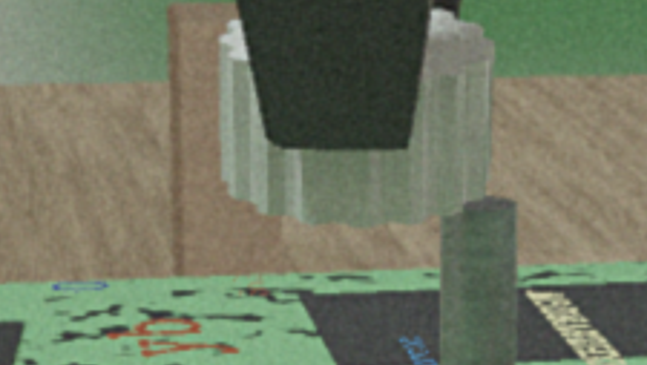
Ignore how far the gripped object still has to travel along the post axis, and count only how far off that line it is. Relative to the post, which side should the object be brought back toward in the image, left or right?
Right
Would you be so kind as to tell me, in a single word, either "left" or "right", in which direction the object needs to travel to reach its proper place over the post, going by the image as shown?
right
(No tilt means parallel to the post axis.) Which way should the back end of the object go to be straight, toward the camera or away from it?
Away from the camera, by 10°.
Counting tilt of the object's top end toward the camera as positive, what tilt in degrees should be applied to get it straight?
-10°
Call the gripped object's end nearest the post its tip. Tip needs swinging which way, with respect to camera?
Toward the camera.
